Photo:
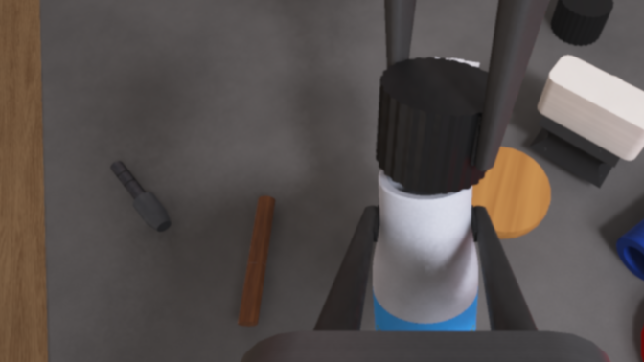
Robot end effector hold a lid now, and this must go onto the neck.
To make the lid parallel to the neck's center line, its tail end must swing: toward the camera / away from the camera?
Away
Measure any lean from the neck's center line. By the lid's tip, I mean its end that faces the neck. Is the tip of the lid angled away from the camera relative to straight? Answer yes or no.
yes
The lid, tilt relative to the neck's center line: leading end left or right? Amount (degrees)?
Left, 6°
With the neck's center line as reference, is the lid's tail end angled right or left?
Right
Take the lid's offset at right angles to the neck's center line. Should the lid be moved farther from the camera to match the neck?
No
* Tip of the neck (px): [425, 174]
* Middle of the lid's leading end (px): [432, 157]
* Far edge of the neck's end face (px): [425, 153]
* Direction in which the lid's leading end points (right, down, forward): [-0.11, 0.83, 0.55]
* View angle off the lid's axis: 54°
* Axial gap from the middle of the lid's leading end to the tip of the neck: 5.1 mm
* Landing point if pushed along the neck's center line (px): [431, 171]
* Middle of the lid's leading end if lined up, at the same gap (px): [425, 160]
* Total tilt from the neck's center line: 9°
